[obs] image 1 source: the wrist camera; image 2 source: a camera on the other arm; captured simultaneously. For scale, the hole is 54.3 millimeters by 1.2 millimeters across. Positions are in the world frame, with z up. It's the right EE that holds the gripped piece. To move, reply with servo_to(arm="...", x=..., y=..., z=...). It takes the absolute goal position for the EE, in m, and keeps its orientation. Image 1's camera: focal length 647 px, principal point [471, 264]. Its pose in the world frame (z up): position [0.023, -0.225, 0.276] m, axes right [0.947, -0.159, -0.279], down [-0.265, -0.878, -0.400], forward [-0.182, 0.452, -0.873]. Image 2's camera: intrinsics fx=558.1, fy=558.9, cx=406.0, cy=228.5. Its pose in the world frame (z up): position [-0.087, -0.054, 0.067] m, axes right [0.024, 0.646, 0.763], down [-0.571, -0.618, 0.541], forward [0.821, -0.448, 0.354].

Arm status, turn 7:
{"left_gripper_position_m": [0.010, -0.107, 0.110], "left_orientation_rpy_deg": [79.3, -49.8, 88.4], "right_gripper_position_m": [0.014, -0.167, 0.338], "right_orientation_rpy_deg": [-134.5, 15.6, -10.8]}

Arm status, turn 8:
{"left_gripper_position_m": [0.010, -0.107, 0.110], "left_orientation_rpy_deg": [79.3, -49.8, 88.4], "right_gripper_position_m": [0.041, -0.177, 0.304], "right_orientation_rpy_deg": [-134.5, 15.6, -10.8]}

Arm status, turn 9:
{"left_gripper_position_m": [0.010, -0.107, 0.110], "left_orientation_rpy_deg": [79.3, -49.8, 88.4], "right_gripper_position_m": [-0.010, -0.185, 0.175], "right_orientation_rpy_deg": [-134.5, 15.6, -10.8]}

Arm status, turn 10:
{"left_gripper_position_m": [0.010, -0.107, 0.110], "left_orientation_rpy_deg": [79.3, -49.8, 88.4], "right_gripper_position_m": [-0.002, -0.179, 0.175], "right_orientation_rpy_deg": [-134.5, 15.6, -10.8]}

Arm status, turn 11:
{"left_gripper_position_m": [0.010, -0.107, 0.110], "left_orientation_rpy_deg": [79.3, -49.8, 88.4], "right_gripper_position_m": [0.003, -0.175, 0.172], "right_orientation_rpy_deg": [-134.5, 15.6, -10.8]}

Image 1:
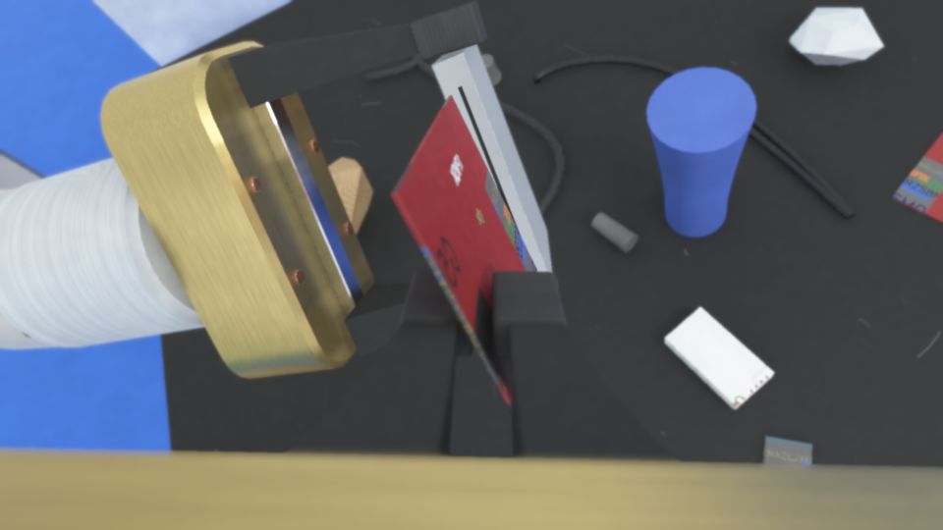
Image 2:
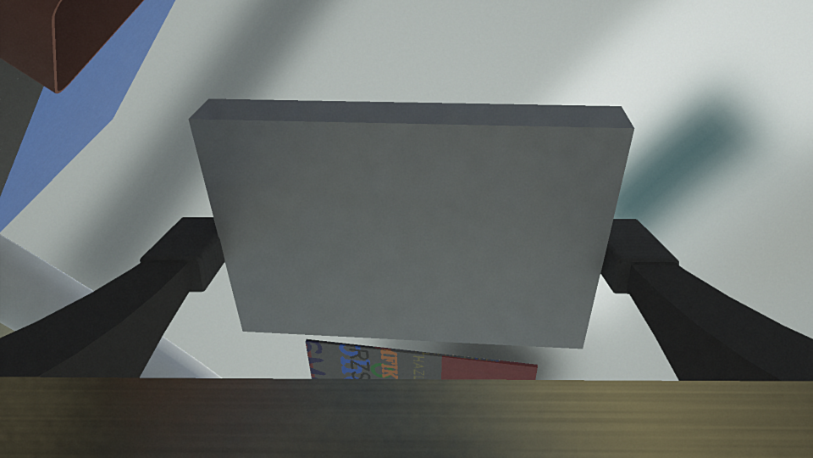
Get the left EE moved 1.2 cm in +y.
servo_to(arm="left", x=0.010, y=-0.095, z=0.110)
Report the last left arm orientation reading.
[79.3, -49.8, 88.4]
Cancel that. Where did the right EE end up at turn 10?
[-0.002, -0.179, 0.175]
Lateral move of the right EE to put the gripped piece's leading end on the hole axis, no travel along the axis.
servo_to(arm="right", x=0.003, y=-0.175, z=0.172)
